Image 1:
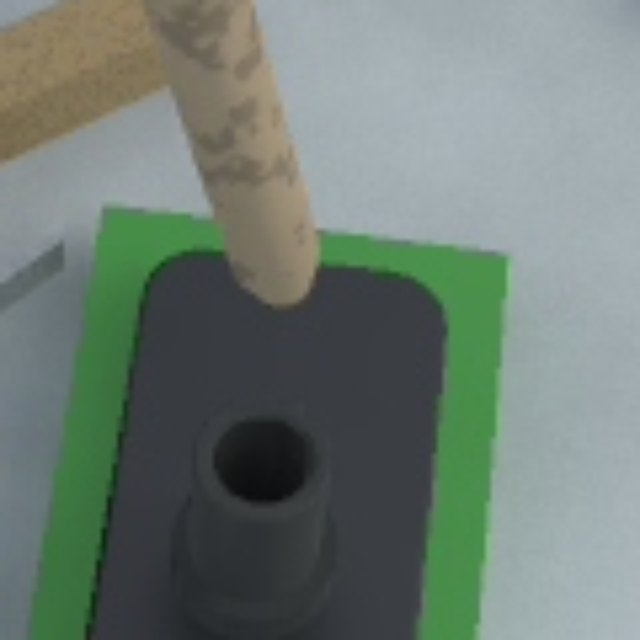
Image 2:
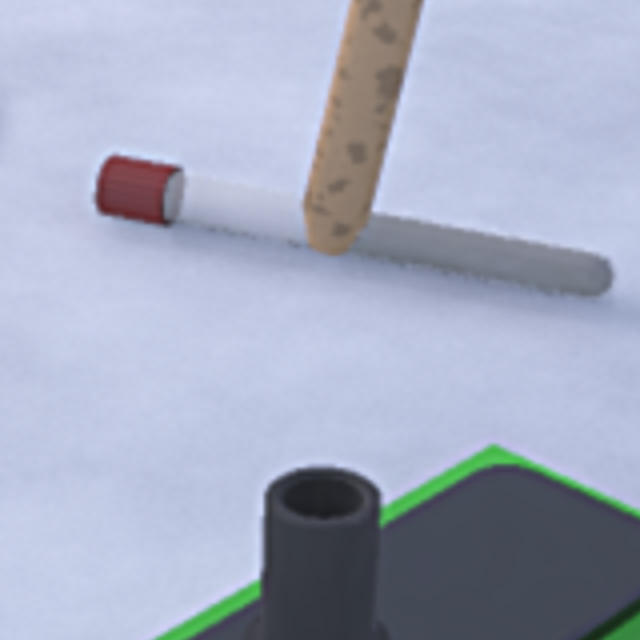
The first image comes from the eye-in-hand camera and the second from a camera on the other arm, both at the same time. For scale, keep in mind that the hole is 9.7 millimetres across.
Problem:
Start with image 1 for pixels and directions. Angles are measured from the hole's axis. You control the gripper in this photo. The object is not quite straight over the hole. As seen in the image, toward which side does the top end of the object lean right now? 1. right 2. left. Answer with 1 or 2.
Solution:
2

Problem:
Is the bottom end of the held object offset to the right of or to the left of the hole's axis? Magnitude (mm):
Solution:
Right, 0.6 mm
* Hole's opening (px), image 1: (262, 457)
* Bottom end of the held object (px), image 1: (283, 283)
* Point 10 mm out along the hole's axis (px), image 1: (266, 410)
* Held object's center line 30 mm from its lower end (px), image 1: (223, 85)
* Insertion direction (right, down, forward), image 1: [0.00, 0.46, 0.89]
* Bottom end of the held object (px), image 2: (328, 243)
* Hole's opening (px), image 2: (323, 494)
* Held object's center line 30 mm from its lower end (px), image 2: (383, 16)
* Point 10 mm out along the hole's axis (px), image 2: (326, 420)
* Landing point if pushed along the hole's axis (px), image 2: (316, 494)
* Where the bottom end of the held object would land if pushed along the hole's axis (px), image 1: (268, 453)
